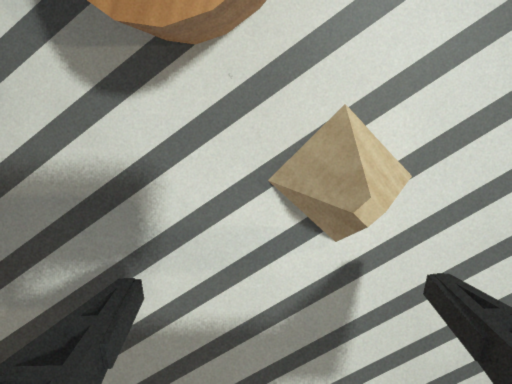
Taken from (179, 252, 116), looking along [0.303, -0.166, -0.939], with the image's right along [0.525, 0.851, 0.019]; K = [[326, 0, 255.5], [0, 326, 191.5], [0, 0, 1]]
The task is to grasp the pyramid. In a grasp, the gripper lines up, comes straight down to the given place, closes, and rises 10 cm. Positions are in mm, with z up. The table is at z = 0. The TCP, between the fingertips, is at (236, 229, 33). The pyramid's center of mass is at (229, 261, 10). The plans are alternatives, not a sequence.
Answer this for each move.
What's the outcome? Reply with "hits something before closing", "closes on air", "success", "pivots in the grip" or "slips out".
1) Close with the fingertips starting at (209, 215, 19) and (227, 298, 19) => slips out
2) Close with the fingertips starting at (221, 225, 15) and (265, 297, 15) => slips out
